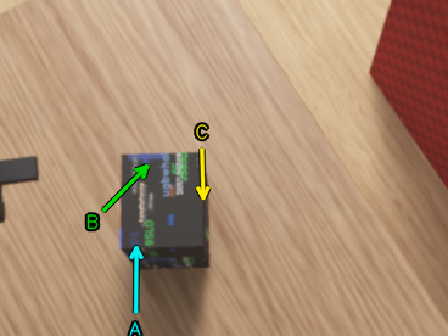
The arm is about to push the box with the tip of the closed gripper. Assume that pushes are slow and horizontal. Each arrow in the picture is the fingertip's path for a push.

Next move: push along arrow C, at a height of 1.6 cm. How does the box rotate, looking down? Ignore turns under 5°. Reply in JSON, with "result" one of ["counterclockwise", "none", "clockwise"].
{"result": "clockwise"}
